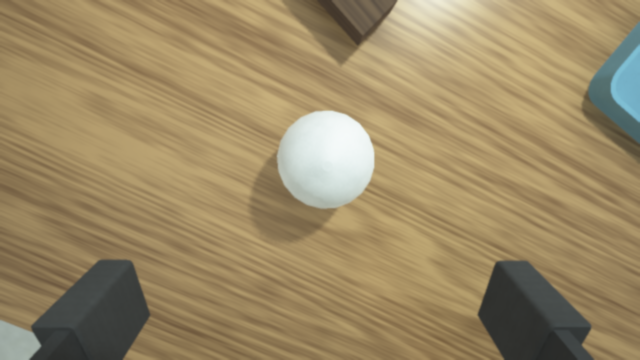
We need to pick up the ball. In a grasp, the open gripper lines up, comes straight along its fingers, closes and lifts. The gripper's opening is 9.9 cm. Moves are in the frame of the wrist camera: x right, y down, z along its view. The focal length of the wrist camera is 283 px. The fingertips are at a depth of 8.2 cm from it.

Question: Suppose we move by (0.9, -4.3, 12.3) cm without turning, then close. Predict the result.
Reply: It's held firmly, and lifts cleanly.

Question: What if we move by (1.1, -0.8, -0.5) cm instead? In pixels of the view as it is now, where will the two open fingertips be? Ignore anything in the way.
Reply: (173, 267) and (536, 268)

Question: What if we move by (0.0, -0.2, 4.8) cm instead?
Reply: (208, 244) and (424, 245)
